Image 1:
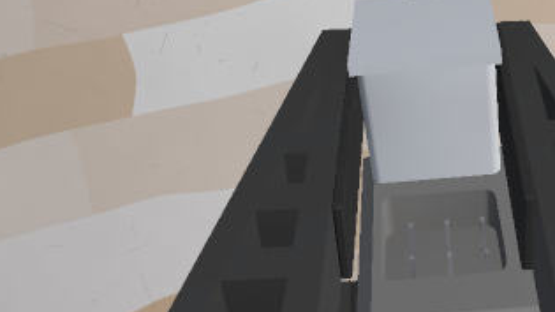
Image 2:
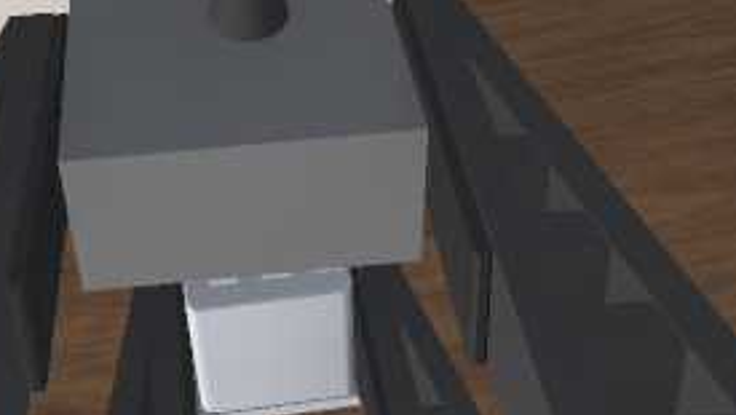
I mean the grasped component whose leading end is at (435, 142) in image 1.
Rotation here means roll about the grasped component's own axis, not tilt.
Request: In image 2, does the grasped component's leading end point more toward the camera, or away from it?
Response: Toward
